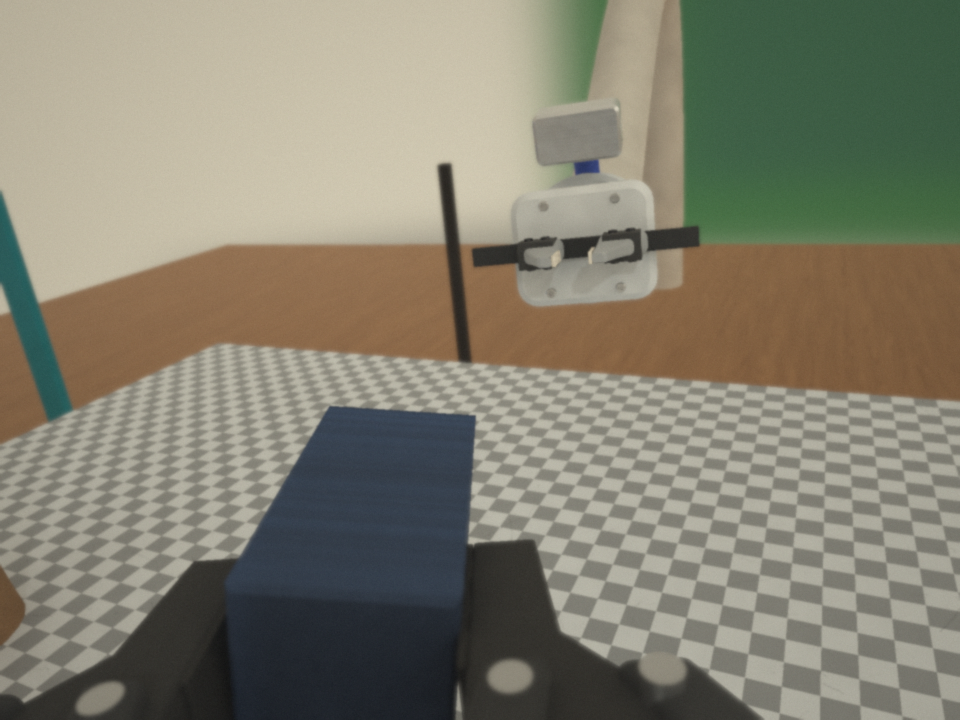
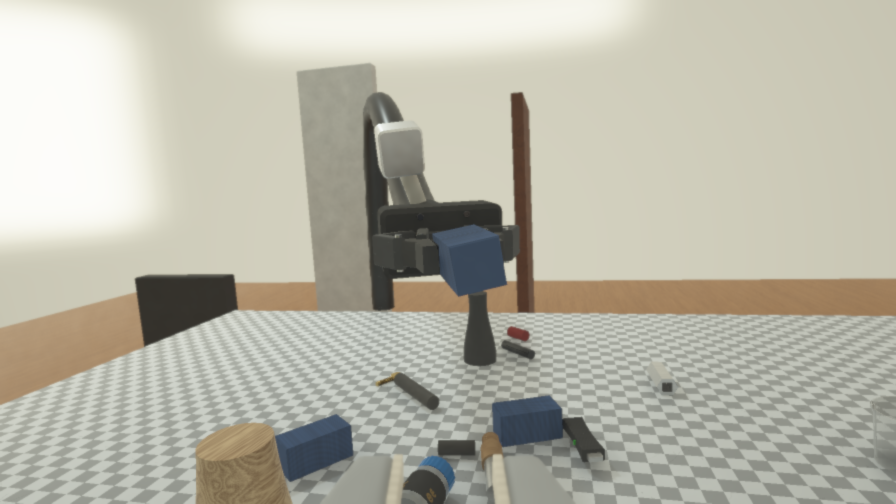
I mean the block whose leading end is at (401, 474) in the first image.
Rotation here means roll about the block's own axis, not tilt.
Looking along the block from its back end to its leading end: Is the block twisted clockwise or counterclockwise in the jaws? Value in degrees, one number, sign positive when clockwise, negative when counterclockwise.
+8.6
